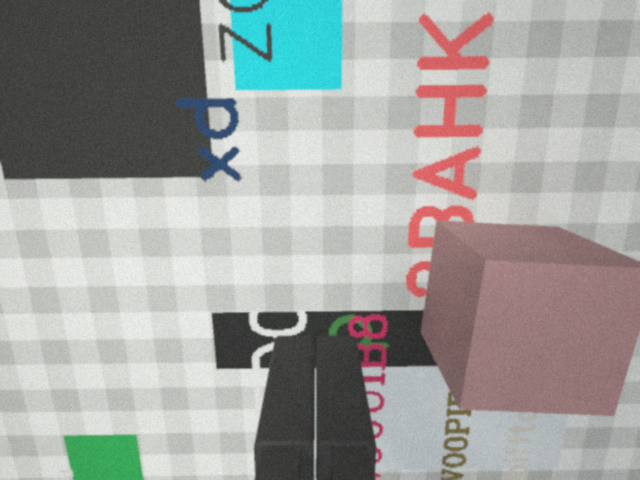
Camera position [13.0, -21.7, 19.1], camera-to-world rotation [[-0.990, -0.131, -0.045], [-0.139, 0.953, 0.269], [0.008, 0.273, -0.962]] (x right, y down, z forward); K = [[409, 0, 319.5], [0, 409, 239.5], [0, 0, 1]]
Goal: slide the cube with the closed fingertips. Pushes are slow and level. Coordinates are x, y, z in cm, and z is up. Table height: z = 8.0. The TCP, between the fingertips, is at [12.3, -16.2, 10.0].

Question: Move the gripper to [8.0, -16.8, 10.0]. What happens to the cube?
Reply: It slides, and turns counterclockwise by about 30° (seen from above).
